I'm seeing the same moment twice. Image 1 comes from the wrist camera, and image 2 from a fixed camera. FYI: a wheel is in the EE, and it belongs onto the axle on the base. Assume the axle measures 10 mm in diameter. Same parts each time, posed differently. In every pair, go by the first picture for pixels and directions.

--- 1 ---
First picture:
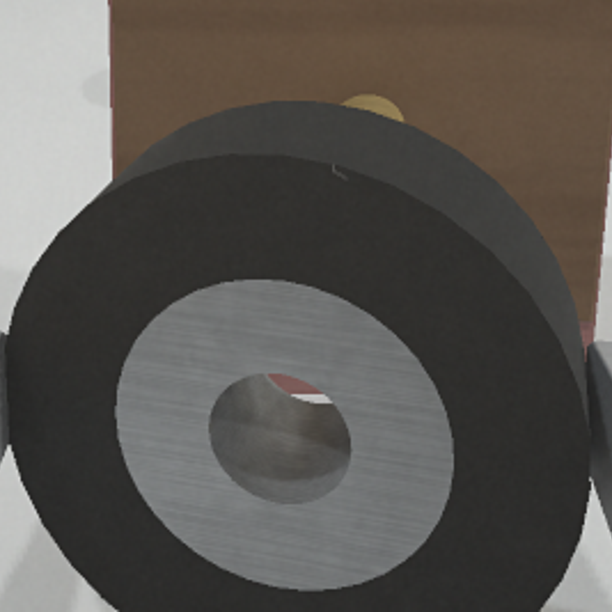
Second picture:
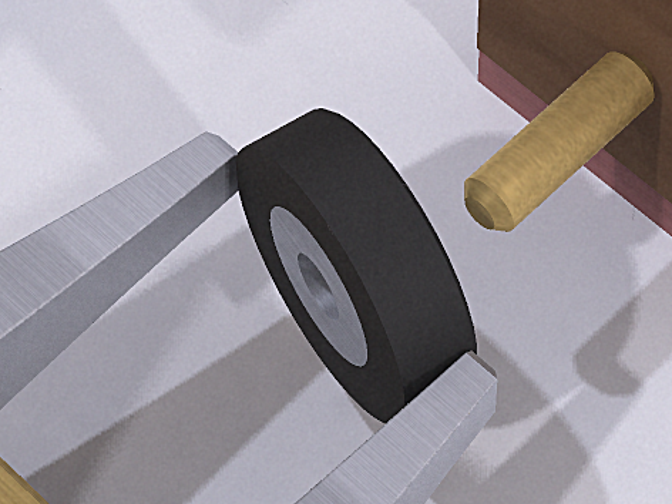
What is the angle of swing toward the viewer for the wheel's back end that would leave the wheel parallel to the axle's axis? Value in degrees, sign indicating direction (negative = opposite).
-2
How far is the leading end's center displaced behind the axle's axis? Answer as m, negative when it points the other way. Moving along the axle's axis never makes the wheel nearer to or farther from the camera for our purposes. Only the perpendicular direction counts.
0.0026
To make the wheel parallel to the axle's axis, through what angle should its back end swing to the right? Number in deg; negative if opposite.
13
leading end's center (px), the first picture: [315, 346]
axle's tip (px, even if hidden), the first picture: [384, 252]

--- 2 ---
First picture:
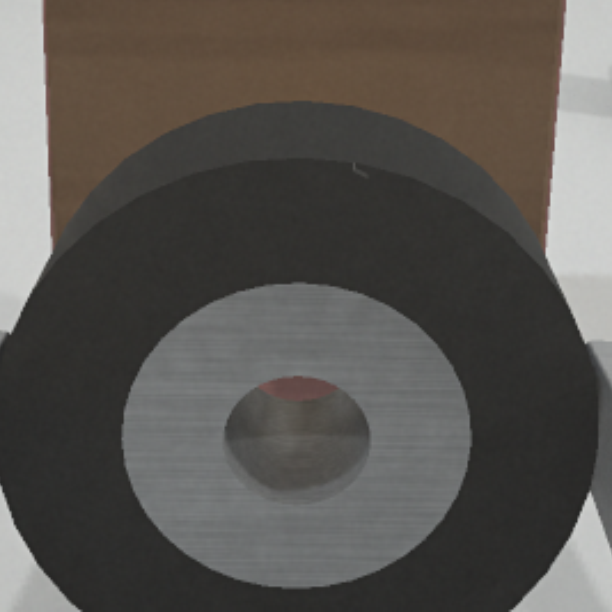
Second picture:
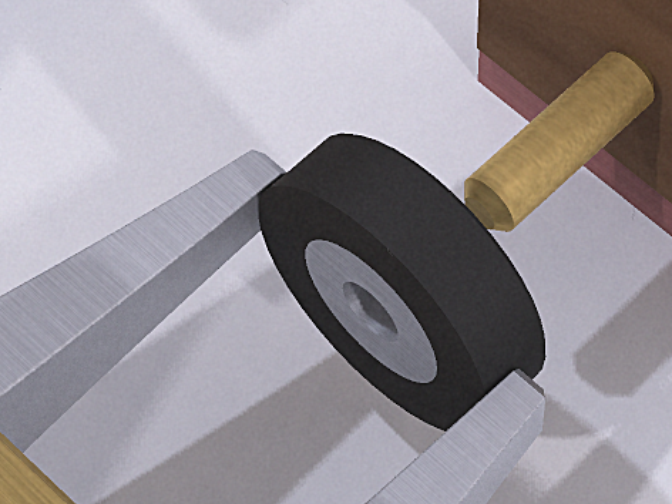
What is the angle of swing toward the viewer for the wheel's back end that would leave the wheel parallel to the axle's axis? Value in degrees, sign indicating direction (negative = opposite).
0
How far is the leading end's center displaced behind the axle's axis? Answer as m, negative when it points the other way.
0.0000
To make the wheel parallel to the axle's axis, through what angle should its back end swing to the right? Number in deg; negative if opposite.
0
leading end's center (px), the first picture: [299, 344]
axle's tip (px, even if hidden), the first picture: [300, 287]

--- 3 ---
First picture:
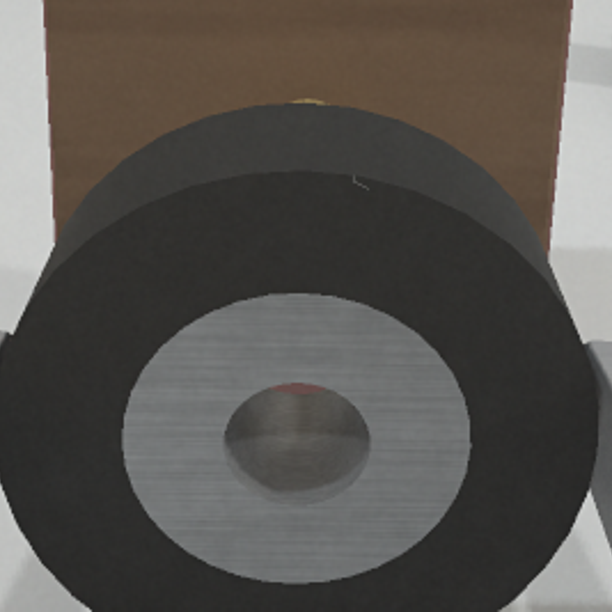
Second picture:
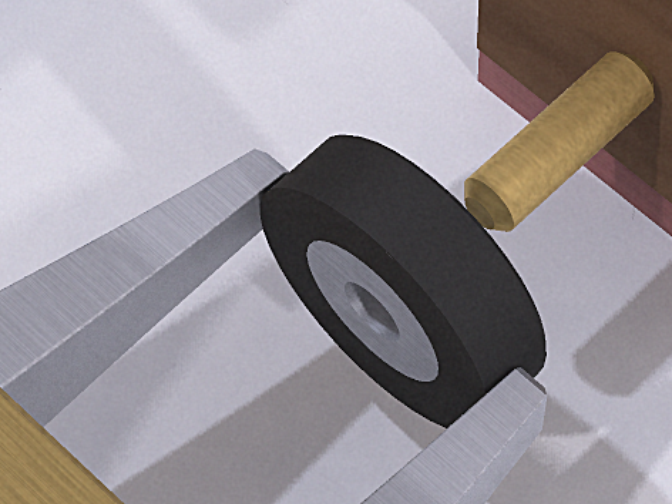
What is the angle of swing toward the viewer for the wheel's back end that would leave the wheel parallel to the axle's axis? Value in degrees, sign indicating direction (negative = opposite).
1
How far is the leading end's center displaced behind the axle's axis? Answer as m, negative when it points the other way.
0.0013
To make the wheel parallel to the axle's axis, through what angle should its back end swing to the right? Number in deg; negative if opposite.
0
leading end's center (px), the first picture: [299, 340]
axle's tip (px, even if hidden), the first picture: [305, 272]

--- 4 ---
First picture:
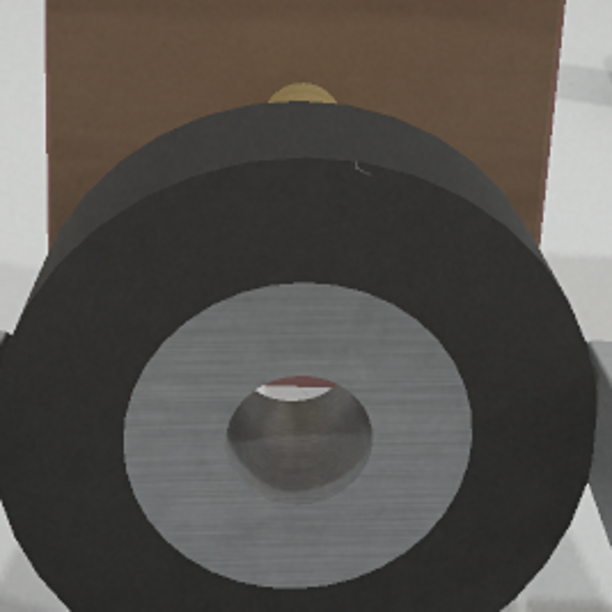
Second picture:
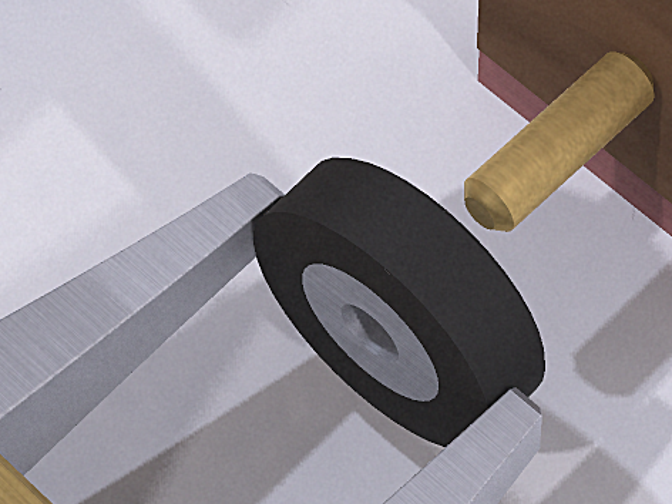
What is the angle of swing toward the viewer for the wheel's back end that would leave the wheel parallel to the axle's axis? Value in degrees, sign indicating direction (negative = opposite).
0
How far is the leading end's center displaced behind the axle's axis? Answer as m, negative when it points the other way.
0.0048
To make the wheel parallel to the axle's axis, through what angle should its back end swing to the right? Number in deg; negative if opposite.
-3
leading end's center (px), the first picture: [294, 345]
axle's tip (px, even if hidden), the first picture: [299, 238]

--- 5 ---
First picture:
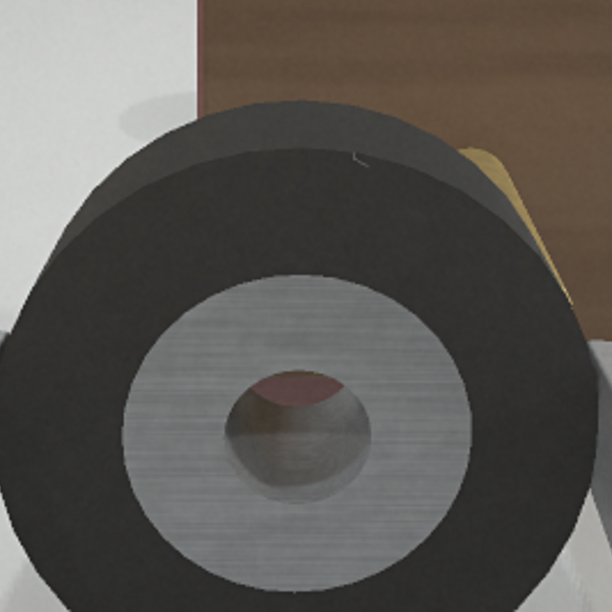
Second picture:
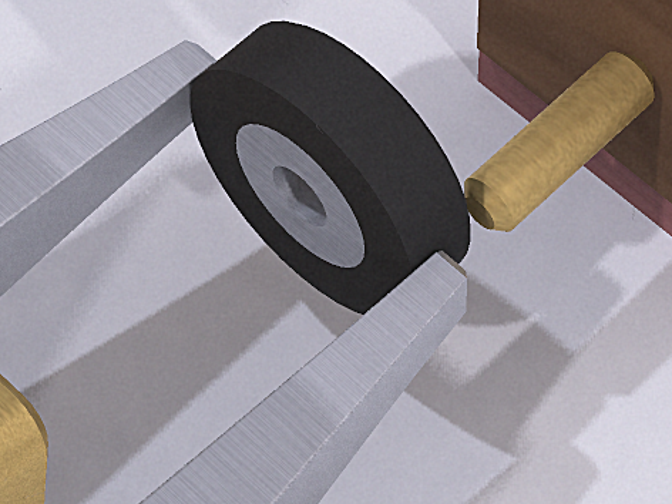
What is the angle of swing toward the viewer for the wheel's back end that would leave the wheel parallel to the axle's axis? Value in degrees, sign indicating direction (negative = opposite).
-2
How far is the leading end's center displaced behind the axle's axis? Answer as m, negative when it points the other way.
-0.0043
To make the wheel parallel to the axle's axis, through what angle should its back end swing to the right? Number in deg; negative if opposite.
-1
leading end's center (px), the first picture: [297, 348]
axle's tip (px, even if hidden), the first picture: [524, 329]

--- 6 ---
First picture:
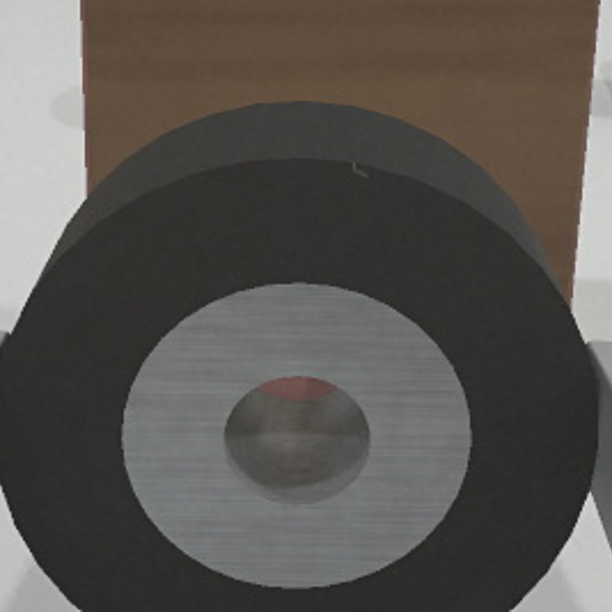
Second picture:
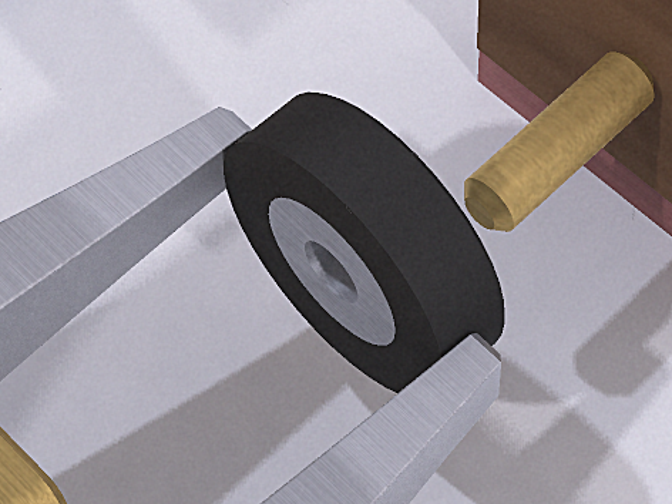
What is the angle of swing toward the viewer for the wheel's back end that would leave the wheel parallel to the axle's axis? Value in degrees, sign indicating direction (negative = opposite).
-1
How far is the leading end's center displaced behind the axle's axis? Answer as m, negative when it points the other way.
-0.0042
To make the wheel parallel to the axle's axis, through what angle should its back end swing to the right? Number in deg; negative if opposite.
2
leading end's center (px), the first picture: [299, 344]
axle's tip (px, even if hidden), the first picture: [362, 315]
